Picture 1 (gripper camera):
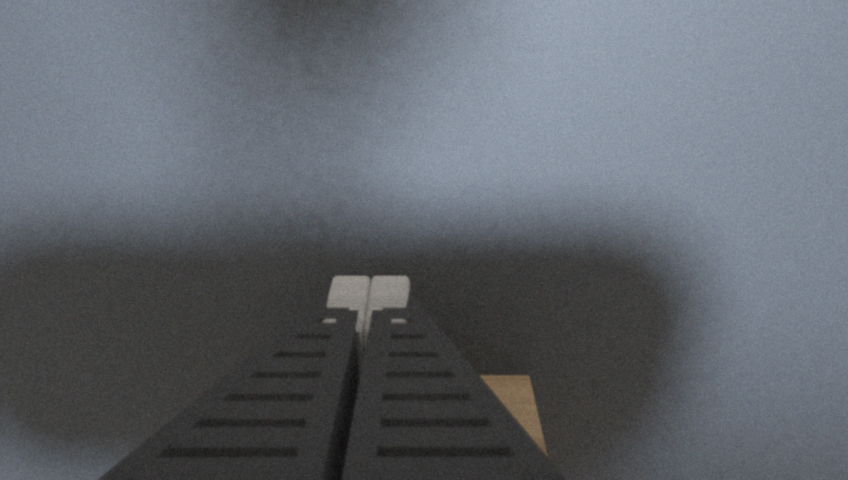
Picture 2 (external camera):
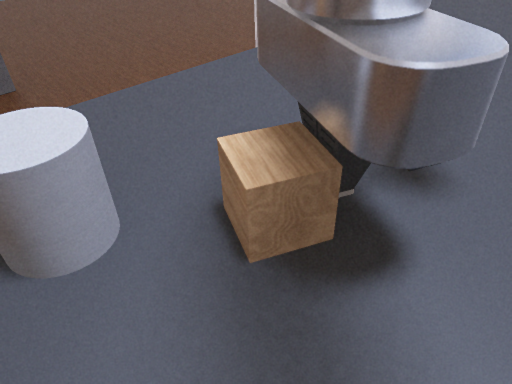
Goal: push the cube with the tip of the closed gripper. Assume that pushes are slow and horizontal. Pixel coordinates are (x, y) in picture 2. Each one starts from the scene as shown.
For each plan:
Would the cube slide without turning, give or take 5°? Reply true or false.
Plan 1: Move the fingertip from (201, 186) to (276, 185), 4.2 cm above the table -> false
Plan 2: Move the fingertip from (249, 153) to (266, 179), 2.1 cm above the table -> true
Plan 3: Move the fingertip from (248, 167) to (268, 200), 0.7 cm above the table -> true
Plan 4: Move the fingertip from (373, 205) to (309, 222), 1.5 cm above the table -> false
